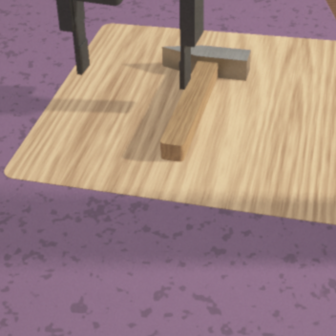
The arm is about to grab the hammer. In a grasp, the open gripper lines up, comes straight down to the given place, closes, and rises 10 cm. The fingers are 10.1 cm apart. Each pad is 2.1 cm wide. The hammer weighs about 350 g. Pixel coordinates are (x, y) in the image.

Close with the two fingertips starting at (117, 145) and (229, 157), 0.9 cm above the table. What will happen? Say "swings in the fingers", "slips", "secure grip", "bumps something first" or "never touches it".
swings in the fingers
